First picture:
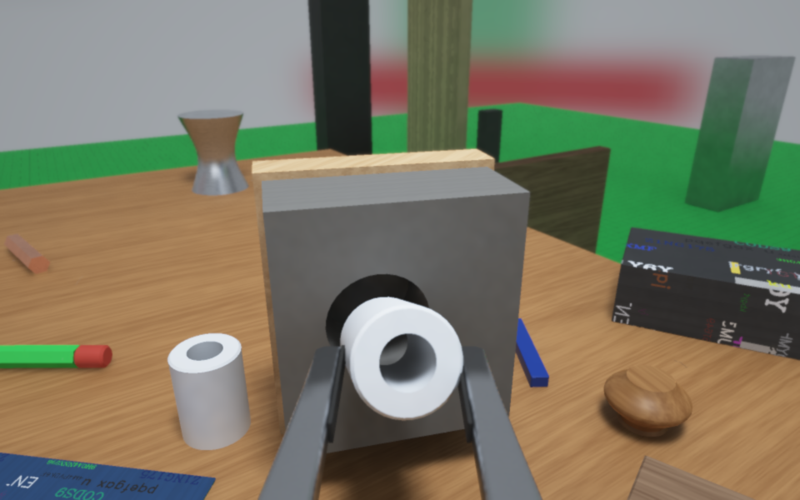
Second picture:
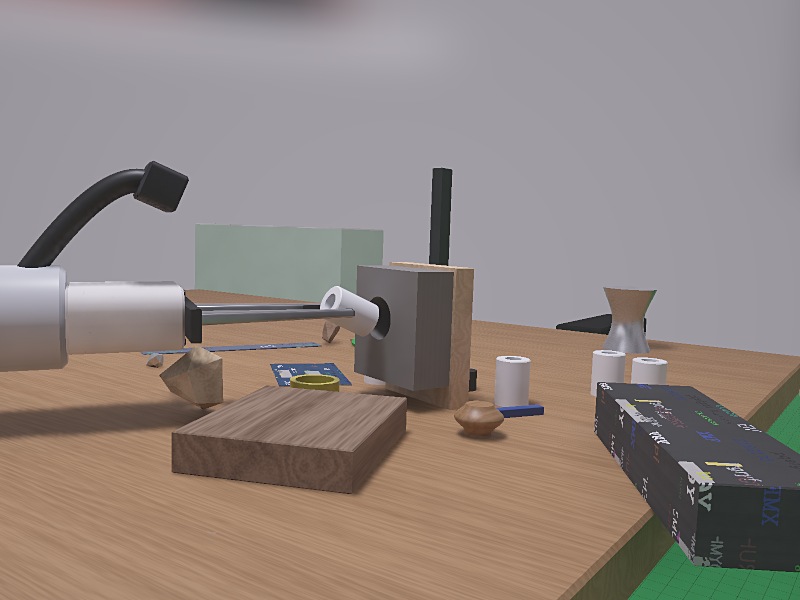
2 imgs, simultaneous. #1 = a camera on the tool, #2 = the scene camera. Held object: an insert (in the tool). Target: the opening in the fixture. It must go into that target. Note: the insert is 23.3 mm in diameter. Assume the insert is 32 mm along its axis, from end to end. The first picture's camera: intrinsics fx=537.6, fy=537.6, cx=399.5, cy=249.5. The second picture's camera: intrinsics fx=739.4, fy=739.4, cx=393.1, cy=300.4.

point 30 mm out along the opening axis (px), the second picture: (340, 319)
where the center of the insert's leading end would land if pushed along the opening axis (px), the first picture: (378, 326)
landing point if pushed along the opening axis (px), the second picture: (377, 319)
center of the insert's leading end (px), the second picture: (367, 320)
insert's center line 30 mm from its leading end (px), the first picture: (406, 361)
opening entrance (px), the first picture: (378, 322)
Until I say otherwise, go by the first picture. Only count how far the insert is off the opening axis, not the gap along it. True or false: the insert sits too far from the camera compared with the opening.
True
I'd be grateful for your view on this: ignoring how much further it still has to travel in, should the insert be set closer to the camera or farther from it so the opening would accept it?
closer
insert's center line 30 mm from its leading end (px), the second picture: (332, 303)
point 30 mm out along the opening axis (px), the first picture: (406, 388)
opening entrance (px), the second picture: (378, 318)
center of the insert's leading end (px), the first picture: (385, 342)
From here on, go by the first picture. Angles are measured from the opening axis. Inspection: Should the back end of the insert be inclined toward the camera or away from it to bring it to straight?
The back end should be inclined 24° away from the camera.
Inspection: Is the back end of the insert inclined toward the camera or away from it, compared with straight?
The back end is inclined 24° toward the camera.
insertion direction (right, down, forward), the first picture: [-0.24, -0.37, 0.90]
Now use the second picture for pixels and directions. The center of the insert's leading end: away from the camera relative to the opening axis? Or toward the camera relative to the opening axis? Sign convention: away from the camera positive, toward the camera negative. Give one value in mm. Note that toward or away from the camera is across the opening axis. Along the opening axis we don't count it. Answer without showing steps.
0
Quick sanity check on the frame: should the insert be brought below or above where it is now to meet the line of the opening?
Above
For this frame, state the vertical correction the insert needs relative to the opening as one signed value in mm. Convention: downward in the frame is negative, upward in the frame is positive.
+1 mm
